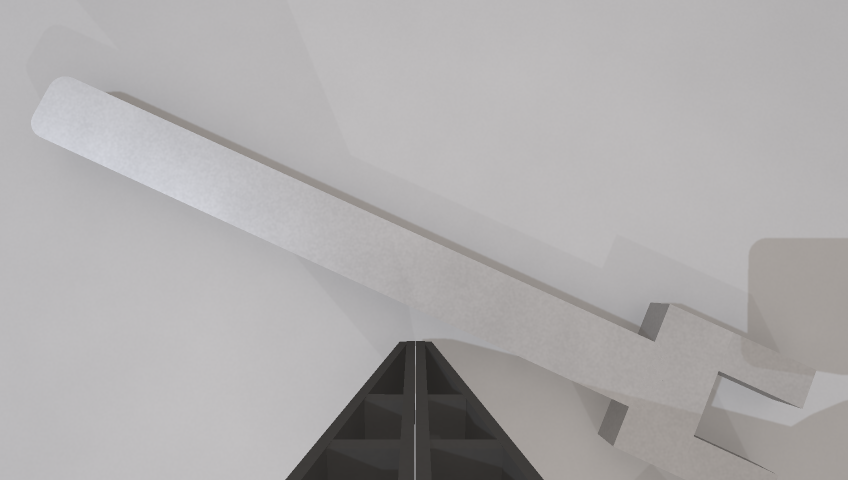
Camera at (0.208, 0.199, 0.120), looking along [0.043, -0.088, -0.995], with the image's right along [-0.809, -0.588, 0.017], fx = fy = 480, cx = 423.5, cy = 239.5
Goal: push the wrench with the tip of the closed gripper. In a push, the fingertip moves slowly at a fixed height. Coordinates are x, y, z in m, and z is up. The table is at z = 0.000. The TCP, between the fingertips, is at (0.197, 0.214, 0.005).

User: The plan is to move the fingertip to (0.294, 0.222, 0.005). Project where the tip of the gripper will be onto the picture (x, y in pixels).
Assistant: (74, 151)

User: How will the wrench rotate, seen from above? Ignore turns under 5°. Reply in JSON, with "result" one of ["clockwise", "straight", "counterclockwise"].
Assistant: {"result": "straight"}

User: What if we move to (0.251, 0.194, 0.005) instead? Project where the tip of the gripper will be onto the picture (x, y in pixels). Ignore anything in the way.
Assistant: (286, 163)

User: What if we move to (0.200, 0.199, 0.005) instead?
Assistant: (445, 304)
